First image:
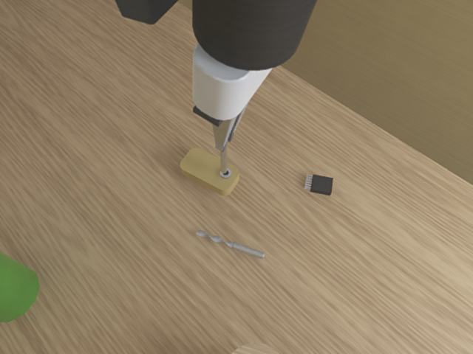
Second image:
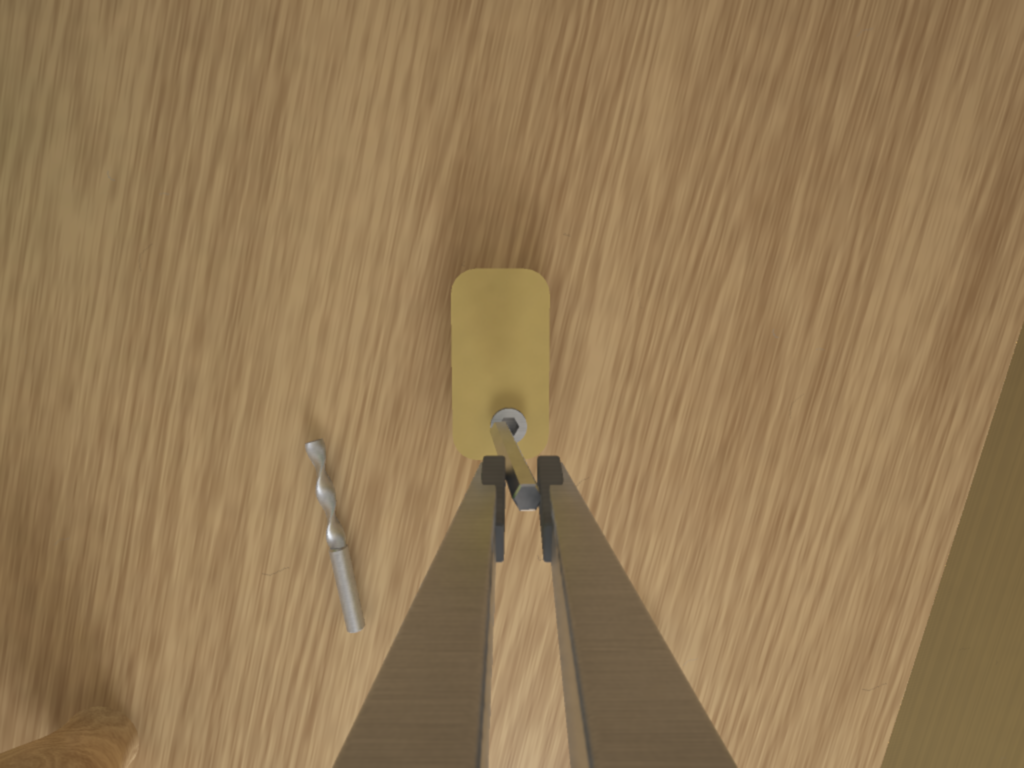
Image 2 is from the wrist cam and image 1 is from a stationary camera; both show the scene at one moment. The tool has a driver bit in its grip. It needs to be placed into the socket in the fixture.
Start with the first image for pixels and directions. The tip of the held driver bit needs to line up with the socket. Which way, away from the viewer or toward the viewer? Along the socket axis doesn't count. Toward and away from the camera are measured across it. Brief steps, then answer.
Leading end at (223, 171), socket at (225, 172)
Gap along the axis ≈ 9.1 mm
Pushed straight in, it lands at (224, 174)
Its miss has a component of 1.9 px toward the viewer
Scale that way ≈ 0.69 px/mm
Offset = 1.9 / 0.69 = 2.8 mm
Final answer: Away
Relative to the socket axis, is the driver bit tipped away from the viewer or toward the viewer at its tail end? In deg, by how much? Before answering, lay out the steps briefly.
If it were straight, the driver bit would be seen about 31° from end-on
It's seen about 33° from end-on
Its tail end leans 33 - 31 = 2° away from the viewer, so its leading end points toward the viewer
Final answer: 2° away
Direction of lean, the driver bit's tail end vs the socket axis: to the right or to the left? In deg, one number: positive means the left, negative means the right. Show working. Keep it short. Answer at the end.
Leading end at (223, 171)
30 mm back along its center line: (223, 156)
If it were straight, that would be at (222, 157)
The difference has a component of 1.5 px to the right
At about 0.87 px/mm, that's 1.5 / 0.87 = 1.7 mm
Its tail end leans asin(1.7 / 30) = 3° that way, so its leading end points to the left
Final answer: -3
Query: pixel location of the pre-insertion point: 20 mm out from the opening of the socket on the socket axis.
(225, 164)
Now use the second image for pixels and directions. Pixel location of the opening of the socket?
(508, 426)
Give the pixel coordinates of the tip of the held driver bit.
(499, 430)
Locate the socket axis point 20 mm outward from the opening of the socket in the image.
(511, 437)
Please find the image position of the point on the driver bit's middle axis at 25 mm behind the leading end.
(506, 447)
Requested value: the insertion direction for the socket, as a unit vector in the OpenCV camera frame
[-0.05, -0.11, 0.99]
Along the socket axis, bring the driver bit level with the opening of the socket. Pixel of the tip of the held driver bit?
(499, 425)
